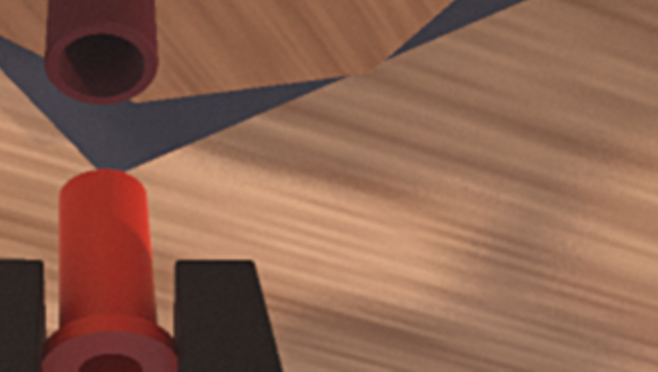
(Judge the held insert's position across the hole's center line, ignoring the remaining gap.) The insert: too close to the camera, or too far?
Too far
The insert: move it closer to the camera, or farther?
Closer
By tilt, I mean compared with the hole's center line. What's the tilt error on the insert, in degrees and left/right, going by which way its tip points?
2° left
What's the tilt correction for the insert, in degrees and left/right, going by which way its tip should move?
2° right
